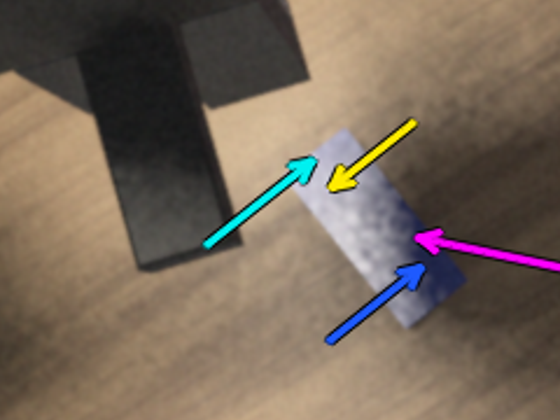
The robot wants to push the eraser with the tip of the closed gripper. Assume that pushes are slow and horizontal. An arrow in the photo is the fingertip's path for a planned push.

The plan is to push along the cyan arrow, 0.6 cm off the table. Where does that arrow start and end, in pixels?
From [207, 244] to [311, 161]

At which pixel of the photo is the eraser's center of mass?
[377, 229]

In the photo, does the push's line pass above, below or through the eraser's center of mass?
Above it

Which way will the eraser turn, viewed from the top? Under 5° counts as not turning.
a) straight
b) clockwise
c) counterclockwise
b
